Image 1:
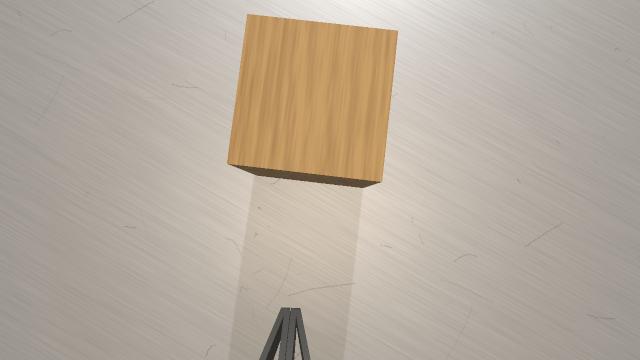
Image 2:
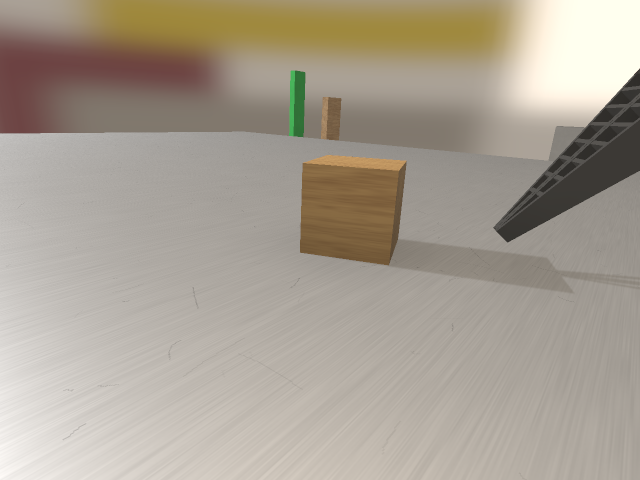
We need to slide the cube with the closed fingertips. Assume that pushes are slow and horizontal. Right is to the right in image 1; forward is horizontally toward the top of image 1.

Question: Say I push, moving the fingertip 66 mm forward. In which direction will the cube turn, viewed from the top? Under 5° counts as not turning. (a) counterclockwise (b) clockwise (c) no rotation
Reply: b

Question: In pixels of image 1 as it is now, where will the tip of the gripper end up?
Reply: [293, 131]

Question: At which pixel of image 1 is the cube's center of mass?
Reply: [315, 115]

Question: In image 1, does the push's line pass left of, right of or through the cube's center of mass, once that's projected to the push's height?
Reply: Left of it

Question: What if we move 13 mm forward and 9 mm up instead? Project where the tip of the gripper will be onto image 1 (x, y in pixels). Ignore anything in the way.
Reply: [289, 281]

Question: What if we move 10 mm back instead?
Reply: [291, 342]

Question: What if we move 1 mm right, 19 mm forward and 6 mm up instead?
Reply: [292, 264]
